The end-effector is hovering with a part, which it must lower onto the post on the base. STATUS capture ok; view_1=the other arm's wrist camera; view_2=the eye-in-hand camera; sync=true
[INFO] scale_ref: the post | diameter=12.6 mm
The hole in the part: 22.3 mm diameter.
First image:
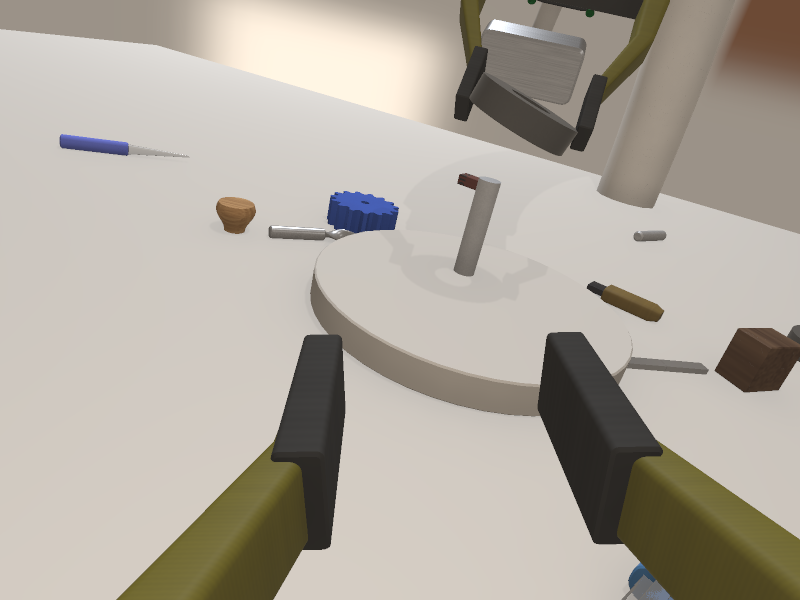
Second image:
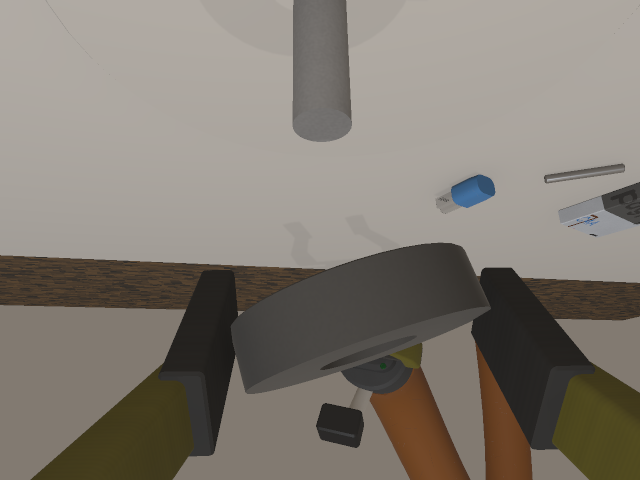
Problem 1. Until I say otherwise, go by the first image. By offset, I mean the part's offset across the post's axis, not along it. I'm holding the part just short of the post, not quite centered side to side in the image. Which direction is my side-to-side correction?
Leftward.

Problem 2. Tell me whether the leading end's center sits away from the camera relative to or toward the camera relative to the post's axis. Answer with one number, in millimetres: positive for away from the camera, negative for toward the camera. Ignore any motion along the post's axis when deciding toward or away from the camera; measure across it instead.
-19

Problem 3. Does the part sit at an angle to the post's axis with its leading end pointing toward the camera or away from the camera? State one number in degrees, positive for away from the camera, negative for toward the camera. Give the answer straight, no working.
0

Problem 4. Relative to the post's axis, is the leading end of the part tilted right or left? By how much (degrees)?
left, 17 degrees

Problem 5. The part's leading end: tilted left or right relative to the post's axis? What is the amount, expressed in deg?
left, 17 degrees
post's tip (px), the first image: [490, 179]
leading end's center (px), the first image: [515, 126]
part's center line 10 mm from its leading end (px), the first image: [527, 108]
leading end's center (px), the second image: [348, 295]
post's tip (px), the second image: [322, 125]
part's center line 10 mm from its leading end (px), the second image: [363, 338]
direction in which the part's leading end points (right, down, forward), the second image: [-0.31, -0.89, 0.33]
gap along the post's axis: 33 mm
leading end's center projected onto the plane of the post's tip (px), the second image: [343, 168]
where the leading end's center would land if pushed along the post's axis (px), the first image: [496, 189]
